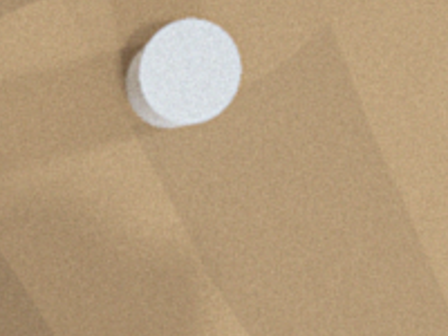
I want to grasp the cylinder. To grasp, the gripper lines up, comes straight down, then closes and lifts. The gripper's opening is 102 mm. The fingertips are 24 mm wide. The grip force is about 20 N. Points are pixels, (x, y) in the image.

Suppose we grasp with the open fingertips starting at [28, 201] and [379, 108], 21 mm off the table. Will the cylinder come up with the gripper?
No.
